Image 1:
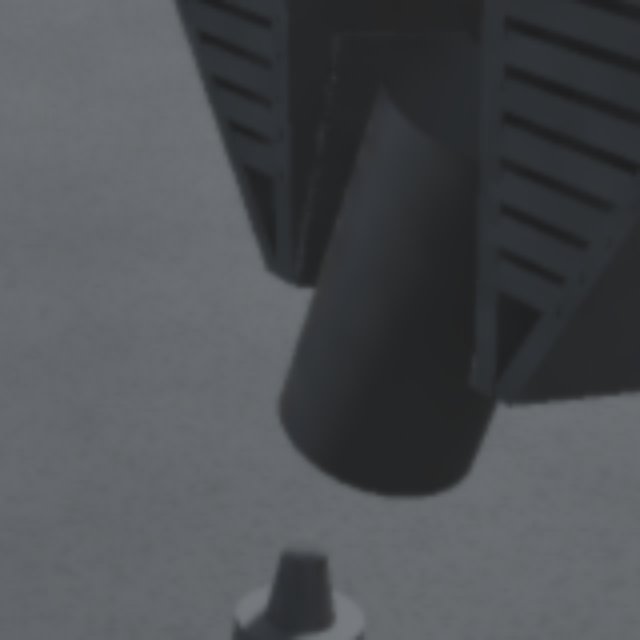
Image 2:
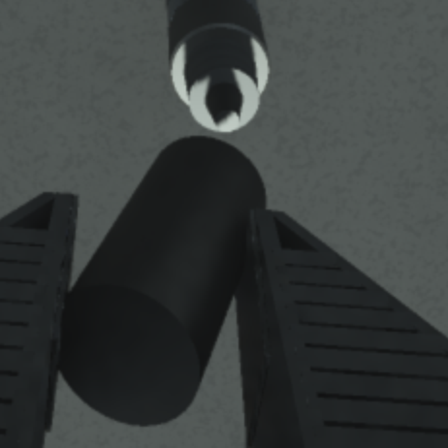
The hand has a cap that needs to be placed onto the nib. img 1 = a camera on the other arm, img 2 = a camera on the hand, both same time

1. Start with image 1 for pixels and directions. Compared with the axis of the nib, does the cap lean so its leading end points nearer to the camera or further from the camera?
Further
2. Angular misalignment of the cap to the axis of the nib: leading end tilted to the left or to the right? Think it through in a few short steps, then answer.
Leading end at (376, 428)
30 mm back along its center line: (471, 170)
If it were straight, that would be at (401, 121)
The difference has a component of 70.4 px to the right
At about 11.63 px/mm, that's 70.4 / 11.63 = 6.1 mm
Its back end leans asin(6.1 / 30) = 12° that way, so its leading end points to the left
=> Left
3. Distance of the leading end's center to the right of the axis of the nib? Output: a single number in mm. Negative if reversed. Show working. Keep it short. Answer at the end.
Leading end at (376, 428), nib at (304, 551)
Gap along the axis ≈ 13.4 mm
Pushed straight on, it lands at (365, 554)
Its miss has a component of 61.2 px to the right
Scale that way ≈ 10.45 px/mm
Offset = 61.2 / 10.45 = 5.9 mm
=> 5.9
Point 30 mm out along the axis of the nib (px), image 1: (325, 259)
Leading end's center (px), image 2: (207, 190)
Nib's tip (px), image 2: (226, 121)
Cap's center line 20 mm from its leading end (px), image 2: (167, 269)
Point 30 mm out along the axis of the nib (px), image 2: (241, 234)
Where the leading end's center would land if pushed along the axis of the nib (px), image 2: (203, 144)
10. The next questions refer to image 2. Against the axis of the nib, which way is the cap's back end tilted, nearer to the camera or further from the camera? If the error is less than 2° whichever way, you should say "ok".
Nearer
